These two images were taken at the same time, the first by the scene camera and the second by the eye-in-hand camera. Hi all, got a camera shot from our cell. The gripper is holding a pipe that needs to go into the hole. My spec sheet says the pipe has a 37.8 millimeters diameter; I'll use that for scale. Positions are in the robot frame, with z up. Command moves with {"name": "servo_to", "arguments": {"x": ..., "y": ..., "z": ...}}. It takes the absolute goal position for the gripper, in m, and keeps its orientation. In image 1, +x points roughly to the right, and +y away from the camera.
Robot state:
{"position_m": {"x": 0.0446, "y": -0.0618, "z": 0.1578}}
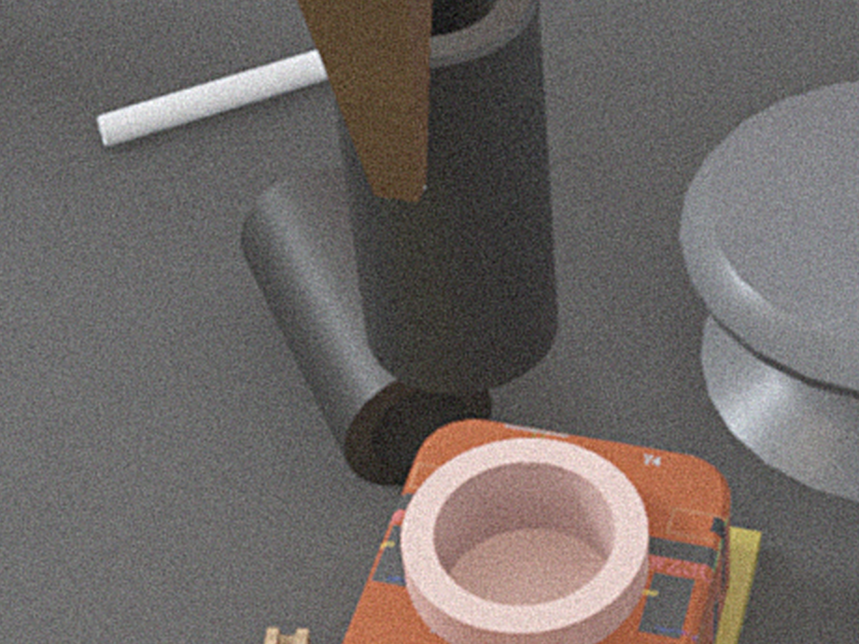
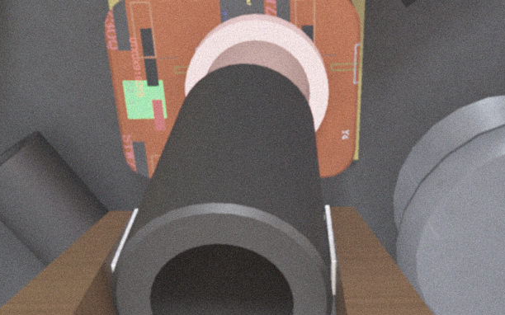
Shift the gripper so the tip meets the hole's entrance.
{"name": "servo_to", "arguments": {"x": 0.0533, "y": -0.0644, "z": 0.0969}}
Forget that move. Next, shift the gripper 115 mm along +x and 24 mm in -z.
{"name": "servo_to", "arguments": {"x": 0.1596, "y": -0.0618, "z": 0.1338}}
